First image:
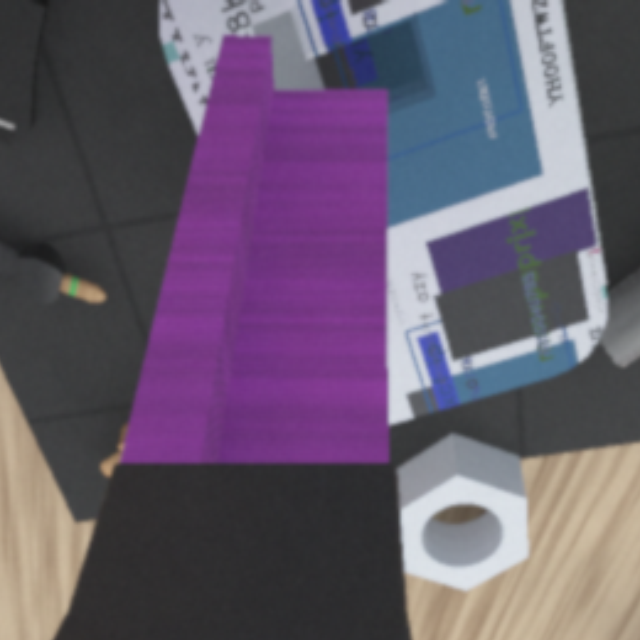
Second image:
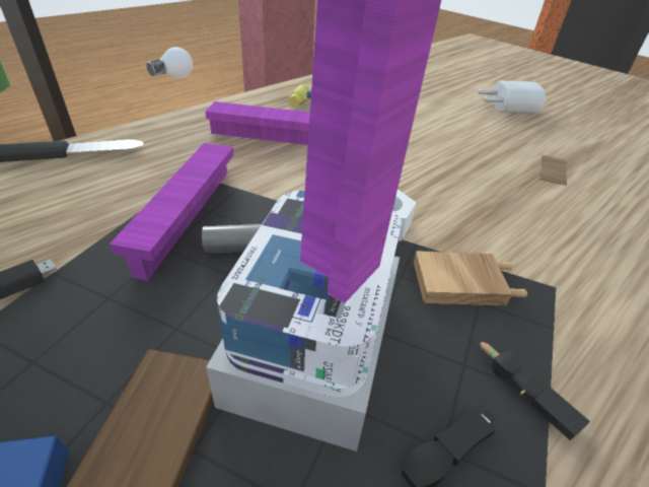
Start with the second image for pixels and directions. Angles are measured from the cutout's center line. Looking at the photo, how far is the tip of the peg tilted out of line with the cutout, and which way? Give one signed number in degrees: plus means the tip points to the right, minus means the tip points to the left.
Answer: -1.8°

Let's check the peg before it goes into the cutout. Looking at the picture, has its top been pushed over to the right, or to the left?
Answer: Right

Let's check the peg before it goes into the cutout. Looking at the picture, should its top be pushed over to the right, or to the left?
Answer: Left

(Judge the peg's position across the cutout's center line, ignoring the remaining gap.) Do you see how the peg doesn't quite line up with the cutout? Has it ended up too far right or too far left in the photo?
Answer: It's ended up too far right.

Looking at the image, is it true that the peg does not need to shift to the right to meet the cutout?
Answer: Yes

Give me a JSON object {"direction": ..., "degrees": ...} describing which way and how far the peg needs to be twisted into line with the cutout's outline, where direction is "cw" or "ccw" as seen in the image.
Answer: {"direction": "ccw", "degrees": 19.1}

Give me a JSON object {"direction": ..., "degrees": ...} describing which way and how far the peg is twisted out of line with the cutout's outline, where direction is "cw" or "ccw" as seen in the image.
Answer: {"direction": "cw", "degrees": 19.1}

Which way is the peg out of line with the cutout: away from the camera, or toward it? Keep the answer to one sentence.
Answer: It is out of line toward the camera.

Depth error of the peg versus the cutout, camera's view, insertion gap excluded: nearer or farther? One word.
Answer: nearer

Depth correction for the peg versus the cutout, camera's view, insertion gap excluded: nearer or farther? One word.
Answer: farther
